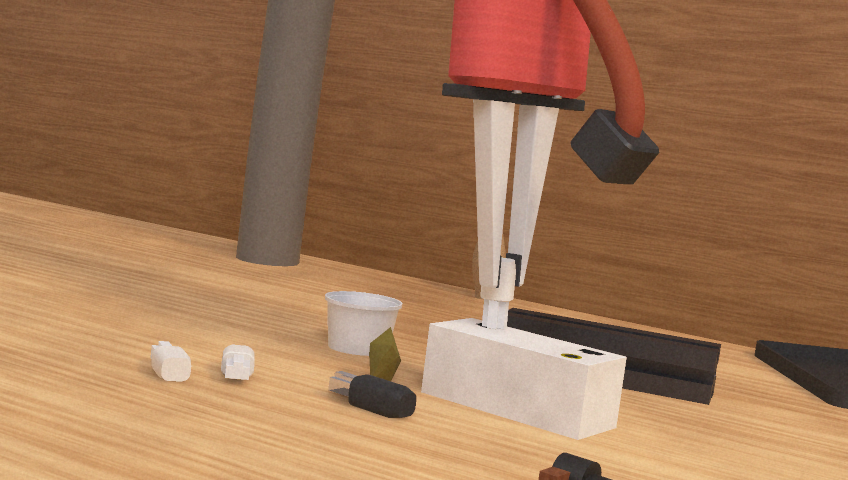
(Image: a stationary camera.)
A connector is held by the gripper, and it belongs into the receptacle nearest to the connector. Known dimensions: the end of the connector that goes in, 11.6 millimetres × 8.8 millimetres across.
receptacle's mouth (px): [488, 325]
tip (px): [494, 326]
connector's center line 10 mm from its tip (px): [495, 307]
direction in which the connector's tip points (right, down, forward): [-0.08, 0.98, 0.16]
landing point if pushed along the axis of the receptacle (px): [494, 327]

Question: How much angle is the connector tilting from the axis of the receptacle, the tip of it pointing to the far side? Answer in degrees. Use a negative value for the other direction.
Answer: 3

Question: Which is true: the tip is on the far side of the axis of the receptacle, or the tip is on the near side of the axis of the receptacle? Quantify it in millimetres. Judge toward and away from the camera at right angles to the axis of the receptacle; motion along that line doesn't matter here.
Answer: Can't tell exactly from this view: probably between 12 mm to the near side and 0 mm. A closer look or another angle would help.

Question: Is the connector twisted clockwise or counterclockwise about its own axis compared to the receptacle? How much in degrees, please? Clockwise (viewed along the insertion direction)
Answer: 18° counterclockwise
